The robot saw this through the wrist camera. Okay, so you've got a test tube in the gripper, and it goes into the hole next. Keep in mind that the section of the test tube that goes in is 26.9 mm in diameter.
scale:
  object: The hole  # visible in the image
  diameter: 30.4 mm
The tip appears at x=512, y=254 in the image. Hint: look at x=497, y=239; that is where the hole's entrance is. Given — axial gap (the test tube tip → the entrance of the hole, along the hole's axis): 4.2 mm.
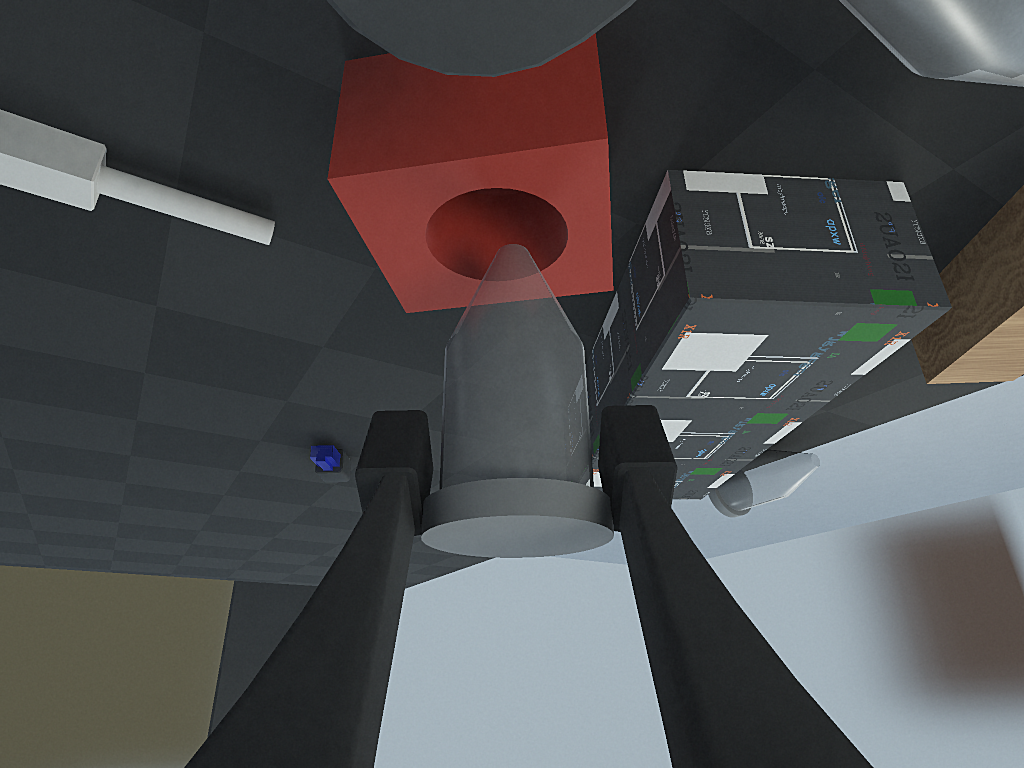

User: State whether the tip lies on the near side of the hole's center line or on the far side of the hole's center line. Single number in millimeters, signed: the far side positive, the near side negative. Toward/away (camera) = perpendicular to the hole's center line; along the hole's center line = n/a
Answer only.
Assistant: 0
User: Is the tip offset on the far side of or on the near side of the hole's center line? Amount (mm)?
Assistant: 0 mm
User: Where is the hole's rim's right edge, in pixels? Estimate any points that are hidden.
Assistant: x=567, y=238
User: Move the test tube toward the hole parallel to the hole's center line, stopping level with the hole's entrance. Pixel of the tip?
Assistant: x=512, y=238
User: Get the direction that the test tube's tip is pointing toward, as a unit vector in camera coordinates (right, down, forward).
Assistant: [-0.01, -0.90, 0.44]
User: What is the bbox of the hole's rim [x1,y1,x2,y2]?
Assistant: [425, 188, 568, 281]
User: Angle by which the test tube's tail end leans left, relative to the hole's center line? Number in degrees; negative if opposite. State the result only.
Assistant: 0
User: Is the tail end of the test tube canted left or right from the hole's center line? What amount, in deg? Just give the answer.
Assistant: 0 deg
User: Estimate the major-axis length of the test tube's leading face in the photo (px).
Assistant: 32
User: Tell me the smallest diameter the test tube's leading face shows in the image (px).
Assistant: 20
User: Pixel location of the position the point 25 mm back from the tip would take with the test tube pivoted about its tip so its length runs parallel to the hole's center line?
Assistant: x=515, y=358
